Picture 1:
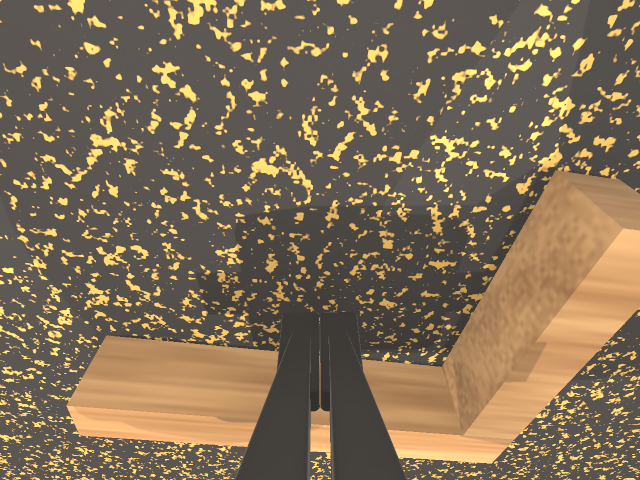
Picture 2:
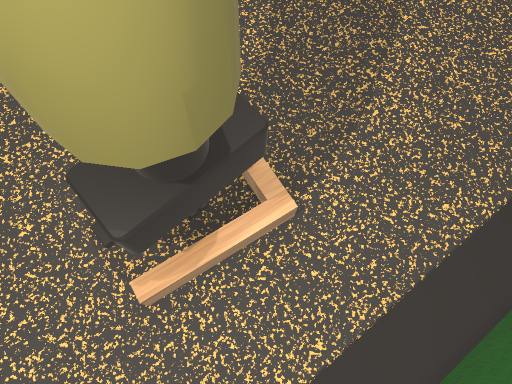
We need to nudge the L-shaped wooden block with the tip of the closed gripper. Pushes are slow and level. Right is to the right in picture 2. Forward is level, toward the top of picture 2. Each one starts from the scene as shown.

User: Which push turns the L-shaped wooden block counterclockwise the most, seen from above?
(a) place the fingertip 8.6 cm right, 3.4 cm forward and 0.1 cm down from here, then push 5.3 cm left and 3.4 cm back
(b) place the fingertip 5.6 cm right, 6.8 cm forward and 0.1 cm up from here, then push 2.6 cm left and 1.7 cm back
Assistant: (b)

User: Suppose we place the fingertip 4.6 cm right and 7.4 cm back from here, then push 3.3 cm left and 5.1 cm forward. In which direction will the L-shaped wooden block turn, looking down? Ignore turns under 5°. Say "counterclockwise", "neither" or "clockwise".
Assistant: clockwise

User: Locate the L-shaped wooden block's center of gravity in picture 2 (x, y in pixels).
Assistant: [230, 213]

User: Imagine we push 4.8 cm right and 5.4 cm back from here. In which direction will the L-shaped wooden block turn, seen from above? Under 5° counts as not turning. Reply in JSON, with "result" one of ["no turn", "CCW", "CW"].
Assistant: {"result": "CCW"}

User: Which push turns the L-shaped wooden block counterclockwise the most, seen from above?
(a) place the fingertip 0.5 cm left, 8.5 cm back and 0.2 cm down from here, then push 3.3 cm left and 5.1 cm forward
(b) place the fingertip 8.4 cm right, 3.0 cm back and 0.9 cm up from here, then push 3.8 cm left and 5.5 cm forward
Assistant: (b)

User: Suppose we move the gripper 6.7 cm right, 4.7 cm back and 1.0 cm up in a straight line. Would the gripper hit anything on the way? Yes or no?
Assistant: Yes

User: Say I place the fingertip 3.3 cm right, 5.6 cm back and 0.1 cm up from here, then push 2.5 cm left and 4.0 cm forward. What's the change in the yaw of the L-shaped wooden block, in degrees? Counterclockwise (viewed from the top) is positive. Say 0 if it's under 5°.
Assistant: -17

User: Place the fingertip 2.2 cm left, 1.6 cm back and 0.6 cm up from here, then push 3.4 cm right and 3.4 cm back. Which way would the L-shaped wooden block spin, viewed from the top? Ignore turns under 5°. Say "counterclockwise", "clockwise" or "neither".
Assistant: counterclockwise

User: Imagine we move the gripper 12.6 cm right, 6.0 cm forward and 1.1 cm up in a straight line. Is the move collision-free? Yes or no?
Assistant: No
